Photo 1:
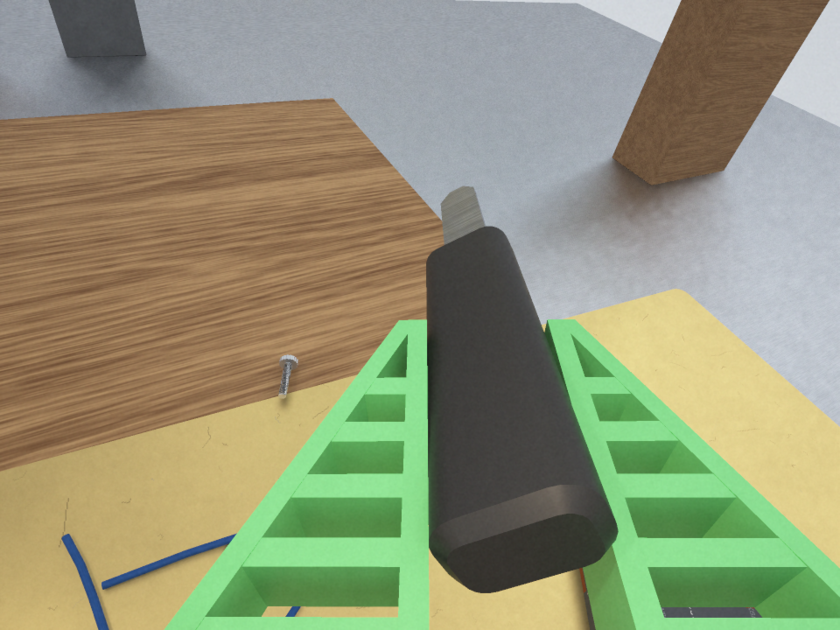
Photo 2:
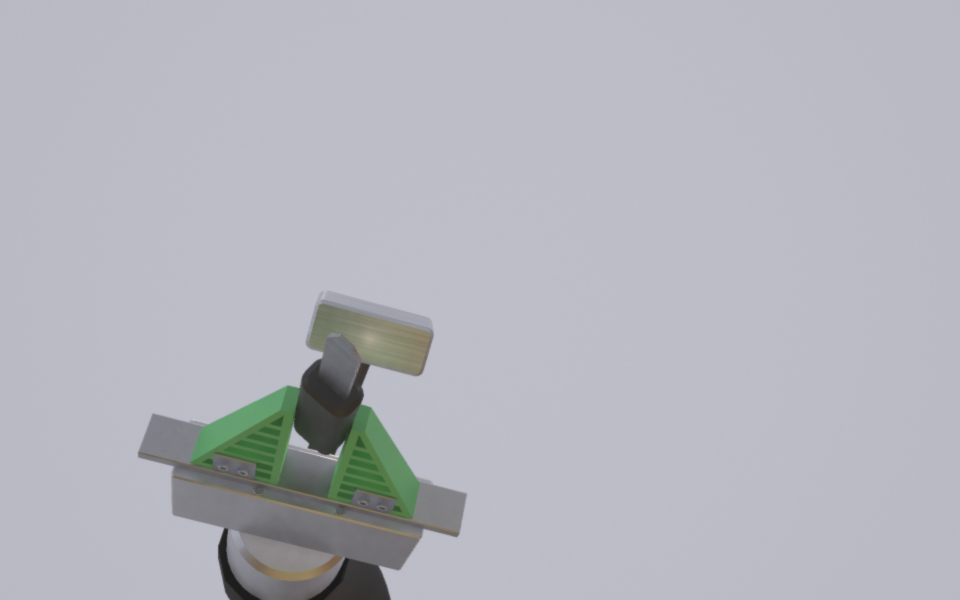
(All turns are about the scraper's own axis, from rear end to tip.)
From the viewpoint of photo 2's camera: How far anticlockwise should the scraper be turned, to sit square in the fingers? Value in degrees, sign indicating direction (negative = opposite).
27.4
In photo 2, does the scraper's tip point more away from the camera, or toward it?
toward
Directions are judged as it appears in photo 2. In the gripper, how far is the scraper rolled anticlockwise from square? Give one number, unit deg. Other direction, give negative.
-27.4
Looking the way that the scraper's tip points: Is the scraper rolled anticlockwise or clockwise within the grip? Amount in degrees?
27.4° anticlockwise
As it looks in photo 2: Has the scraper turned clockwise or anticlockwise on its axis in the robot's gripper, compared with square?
clockwise
